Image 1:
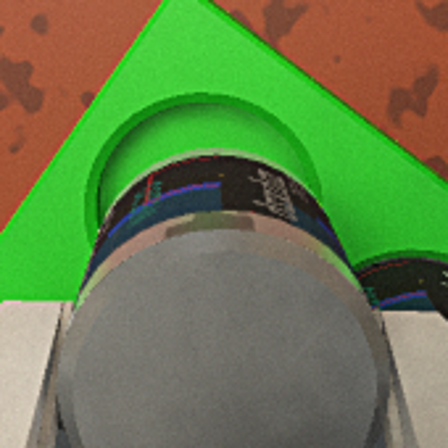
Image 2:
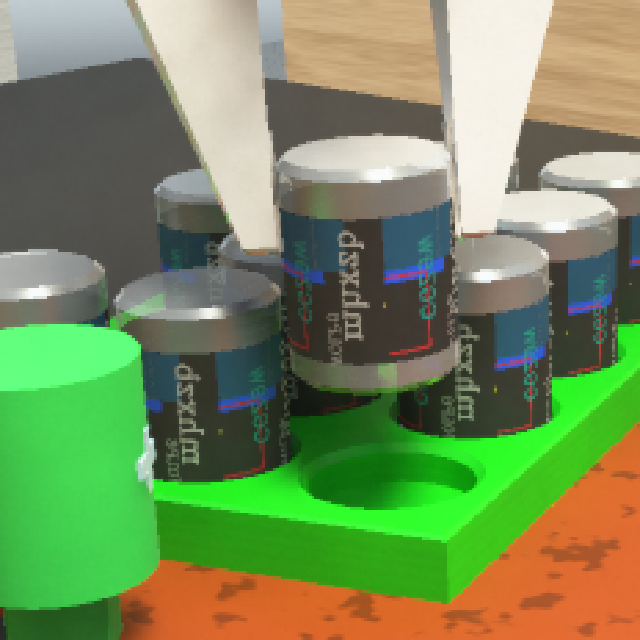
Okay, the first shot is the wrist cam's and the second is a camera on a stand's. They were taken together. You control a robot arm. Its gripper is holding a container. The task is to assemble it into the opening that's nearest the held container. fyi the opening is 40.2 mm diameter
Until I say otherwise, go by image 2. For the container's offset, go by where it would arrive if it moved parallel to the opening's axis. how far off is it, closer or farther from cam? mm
farther, 1.5 mm
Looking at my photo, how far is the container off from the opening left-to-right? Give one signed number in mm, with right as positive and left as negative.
-2.4 mm
